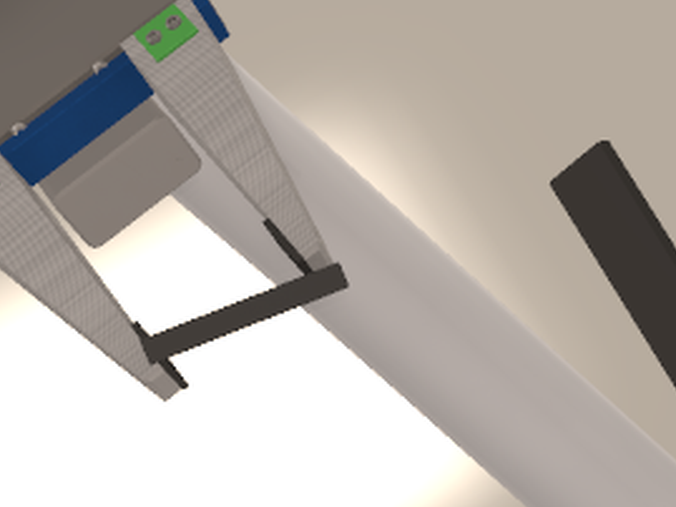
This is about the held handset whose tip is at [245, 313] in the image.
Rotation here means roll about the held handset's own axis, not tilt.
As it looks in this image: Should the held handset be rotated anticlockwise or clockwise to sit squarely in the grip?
anticlockwise
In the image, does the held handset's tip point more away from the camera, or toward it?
toward
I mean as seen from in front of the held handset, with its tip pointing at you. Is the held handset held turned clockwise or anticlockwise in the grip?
clockwise
